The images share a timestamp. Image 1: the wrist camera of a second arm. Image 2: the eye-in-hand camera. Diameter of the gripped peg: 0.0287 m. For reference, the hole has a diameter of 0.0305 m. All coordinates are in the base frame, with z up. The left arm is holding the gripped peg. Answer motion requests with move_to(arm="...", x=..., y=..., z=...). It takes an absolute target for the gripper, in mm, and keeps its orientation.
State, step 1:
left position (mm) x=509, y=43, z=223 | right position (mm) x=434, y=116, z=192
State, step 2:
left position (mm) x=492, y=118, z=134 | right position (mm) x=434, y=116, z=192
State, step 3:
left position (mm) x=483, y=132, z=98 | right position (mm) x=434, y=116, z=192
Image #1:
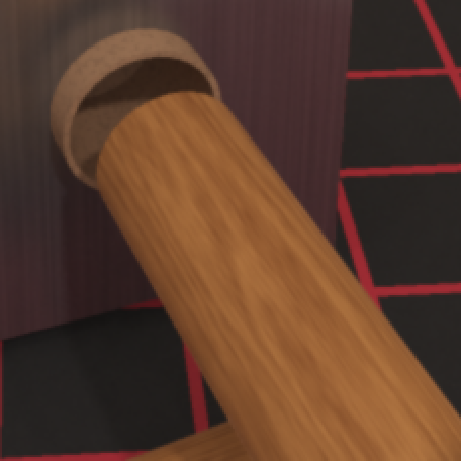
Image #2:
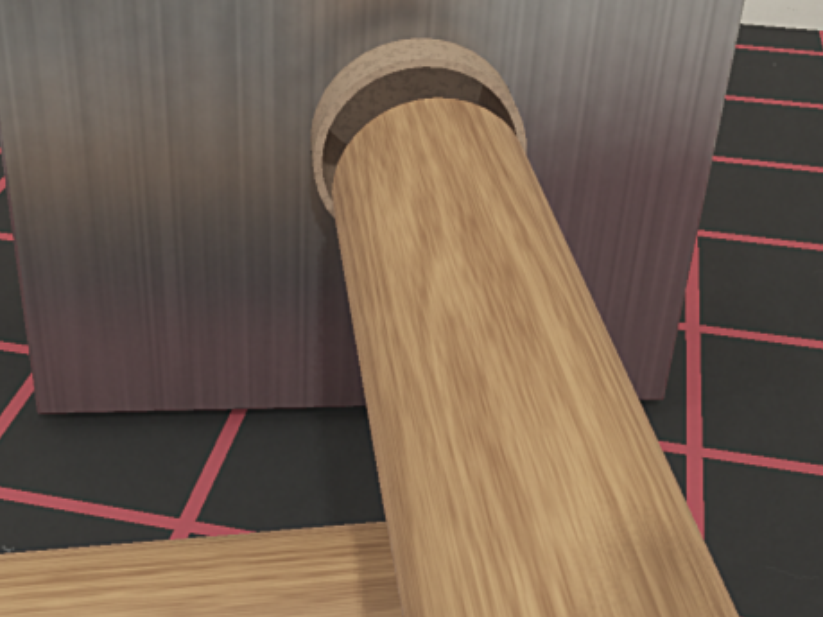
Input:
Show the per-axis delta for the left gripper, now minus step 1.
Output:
x=-26, y=89, z=-125
